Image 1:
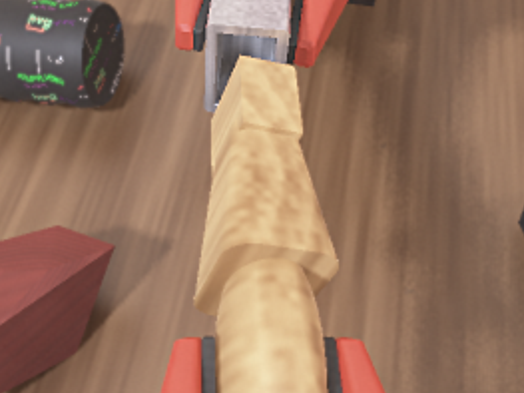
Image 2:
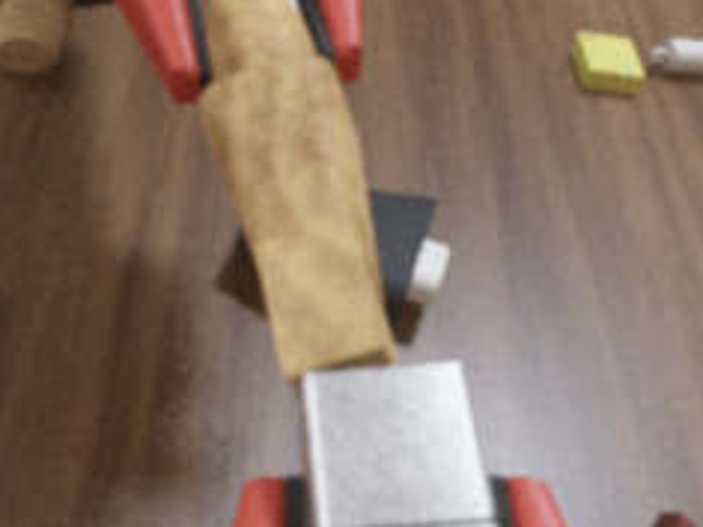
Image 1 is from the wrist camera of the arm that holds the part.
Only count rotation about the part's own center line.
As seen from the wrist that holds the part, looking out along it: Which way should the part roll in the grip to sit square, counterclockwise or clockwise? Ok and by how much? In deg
15 degrees counterclockwise
